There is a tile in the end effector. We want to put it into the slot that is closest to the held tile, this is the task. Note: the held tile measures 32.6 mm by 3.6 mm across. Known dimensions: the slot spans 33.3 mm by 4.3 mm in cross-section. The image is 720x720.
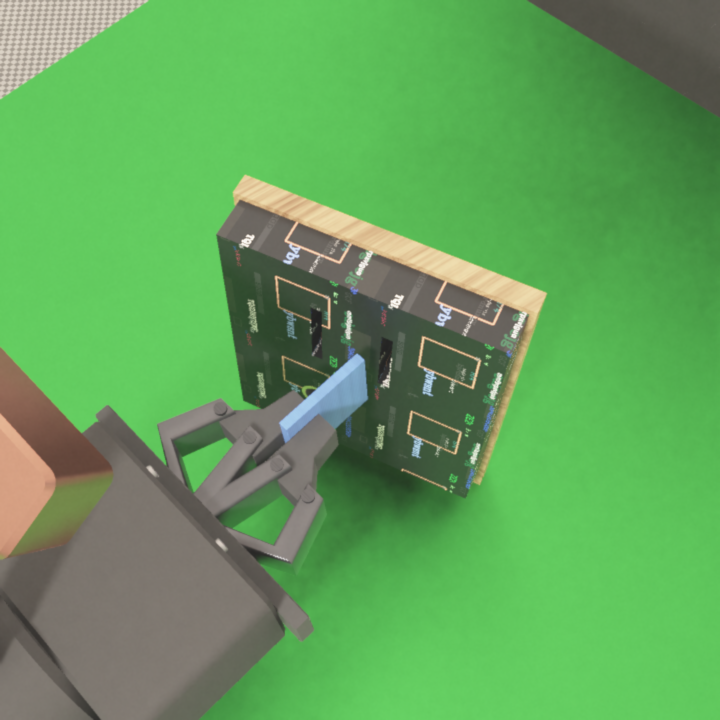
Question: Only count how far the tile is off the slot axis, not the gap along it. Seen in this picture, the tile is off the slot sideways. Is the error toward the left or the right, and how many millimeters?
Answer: Toward the left, 4.6 mm

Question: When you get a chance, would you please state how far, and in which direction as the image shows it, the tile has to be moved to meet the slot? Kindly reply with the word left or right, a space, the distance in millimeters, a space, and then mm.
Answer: right 4.6 mm

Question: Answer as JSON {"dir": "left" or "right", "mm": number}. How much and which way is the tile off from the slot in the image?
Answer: {"dir": "left", "mm": 4.6}

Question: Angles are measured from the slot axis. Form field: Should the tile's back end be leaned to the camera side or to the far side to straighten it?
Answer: The back end should be leaned 10° to the camera side.

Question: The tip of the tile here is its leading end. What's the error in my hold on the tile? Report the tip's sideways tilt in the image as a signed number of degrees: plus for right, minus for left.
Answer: 19°

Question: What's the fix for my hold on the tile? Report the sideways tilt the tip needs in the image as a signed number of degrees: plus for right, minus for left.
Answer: -19°

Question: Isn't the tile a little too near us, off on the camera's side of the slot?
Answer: No

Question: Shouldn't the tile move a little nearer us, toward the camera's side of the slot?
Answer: Yes

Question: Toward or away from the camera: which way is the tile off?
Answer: Away from the camera
